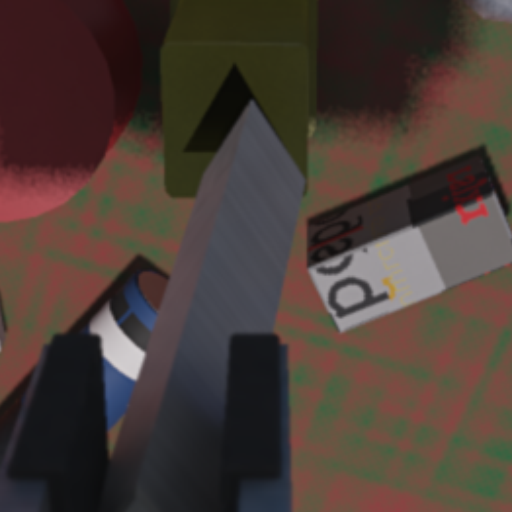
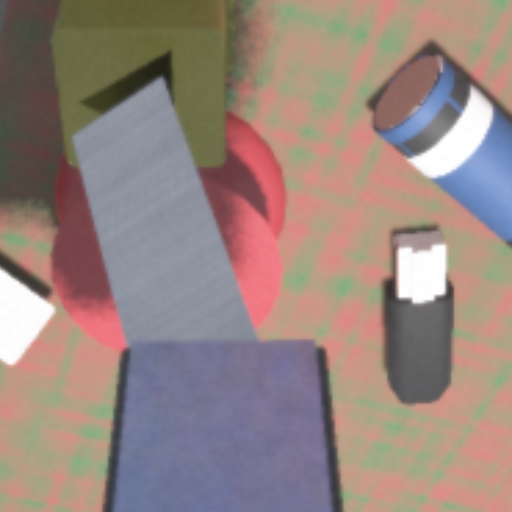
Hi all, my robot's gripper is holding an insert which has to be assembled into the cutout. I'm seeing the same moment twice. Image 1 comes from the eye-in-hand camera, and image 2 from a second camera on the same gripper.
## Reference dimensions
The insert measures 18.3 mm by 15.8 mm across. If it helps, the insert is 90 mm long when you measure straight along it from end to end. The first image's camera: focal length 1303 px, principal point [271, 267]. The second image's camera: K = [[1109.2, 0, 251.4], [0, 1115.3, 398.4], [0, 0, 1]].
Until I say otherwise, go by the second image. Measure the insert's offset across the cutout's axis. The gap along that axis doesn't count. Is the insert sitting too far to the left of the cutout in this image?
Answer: Yes
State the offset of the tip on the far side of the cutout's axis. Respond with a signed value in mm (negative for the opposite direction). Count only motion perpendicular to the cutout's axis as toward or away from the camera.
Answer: -4.0
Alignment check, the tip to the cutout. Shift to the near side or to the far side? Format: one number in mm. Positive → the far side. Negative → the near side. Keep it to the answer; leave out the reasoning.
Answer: +4.0
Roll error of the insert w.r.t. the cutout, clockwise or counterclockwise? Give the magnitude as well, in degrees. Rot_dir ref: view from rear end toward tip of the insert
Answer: 0.0 degrees
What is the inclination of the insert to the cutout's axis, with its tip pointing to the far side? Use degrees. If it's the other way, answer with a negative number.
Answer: -4.4
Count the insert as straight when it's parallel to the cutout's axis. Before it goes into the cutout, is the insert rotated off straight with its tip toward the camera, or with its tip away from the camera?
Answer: It's rotated with its tip toward the camera.
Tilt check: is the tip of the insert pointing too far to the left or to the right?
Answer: left
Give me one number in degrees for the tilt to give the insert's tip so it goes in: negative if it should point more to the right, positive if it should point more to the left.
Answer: -14.8°
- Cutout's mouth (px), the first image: [235, 123]
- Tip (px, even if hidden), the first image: [254, 149]
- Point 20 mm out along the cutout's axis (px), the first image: [229, 158]
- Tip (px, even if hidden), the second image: [133, 125]
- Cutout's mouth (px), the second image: [142, 102]
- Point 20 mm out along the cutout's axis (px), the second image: [135, 158]
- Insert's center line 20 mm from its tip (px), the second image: [156, 198]
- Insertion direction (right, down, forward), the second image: [-0.02, -0.67, 0.74]
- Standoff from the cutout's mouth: 16.2 mm
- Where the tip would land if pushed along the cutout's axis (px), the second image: [138, 81]
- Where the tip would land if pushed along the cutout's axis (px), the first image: [257, 121]
